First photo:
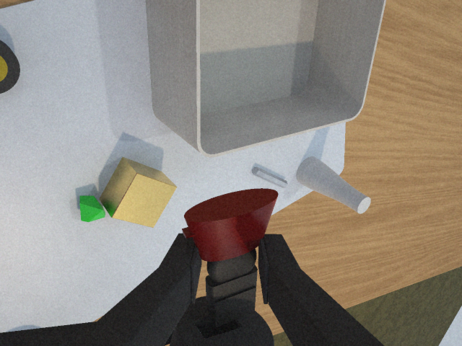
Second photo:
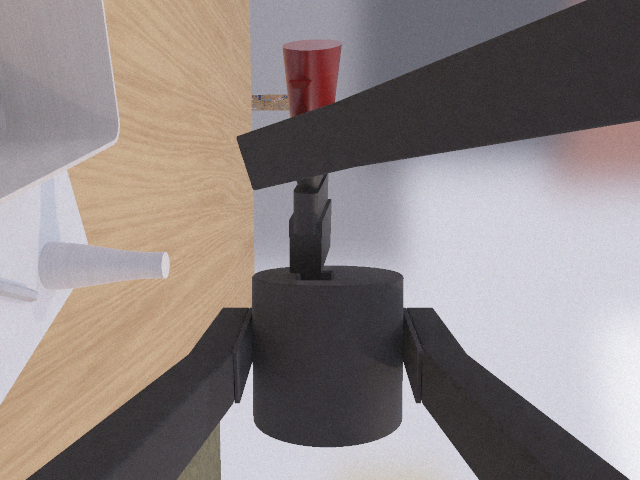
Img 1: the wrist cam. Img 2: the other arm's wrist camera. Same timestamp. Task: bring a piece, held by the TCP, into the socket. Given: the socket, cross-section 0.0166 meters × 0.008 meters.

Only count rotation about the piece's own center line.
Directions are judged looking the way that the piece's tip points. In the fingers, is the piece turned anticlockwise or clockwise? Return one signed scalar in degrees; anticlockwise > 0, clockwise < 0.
+26
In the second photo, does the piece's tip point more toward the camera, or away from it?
Away
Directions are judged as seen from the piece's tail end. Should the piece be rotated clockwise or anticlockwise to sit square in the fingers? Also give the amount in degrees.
Clockwise, 26°
